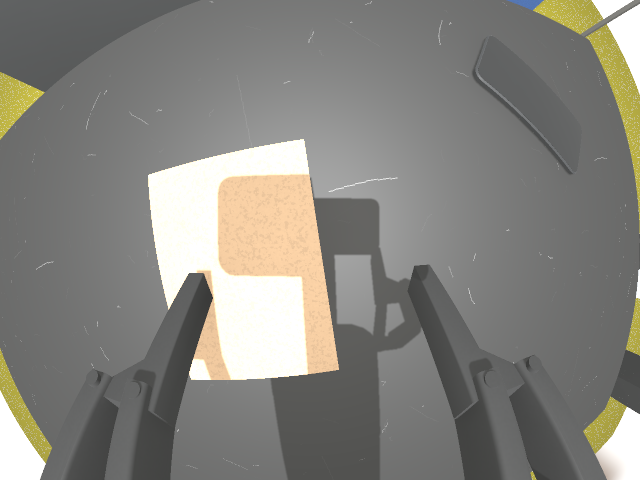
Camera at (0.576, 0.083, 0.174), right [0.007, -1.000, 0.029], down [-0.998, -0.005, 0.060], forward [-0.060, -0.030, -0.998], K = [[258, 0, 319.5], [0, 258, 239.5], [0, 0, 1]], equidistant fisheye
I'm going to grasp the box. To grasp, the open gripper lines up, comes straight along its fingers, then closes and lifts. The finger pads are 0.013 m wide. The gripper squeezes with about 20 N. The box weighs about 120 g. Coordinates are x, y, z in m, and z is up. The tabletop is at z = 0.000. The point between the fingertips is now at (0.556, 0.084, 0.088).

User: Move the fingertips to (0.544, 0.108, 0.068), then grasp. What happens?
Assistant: It's held firmly, and lifts cleanly.

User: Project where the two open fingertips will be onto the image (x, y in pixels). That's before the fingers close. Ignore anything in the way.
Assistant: (180, 298) and (336, 297)

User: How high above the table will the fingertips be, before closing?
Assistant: 0.068 m

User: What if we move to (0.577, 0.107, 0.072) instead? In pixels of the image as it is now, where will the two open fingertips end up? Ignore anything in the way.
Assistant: (173, 225) and (341, 217)

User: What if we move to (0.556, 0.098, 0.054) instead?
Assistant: (208, 269) and (355, 265)
